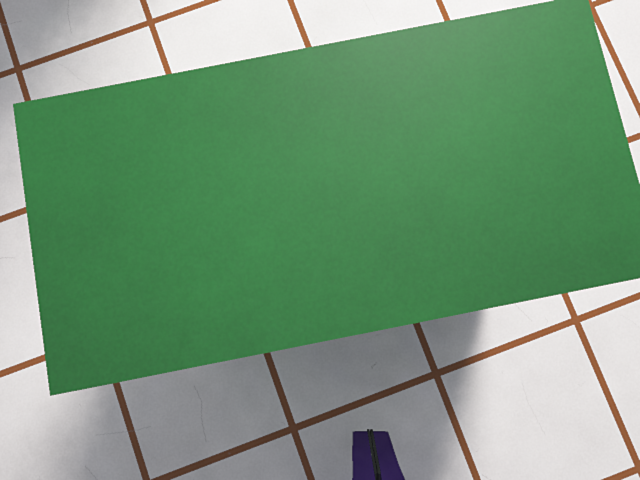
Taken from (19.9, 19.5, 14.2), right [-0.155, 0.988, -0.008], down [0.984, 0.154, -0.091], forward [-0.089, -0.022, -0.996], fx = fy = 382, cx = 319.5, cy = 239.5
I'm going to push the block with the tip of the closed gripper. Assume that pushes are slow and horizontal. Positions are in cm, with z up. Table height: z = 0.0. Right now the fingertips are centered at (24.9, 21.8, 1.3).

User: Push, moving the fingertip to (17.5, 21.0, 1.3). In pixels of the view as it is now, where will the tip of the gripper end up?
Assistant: (375, 212)

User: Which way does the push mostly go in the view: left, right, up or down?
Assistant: up

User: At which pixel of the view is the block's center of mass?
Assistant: (327, 216)

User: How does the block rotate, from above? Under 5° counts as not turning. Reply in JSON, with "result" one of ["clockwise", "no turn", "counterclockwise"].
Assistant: {"result": "counterclockwise"}
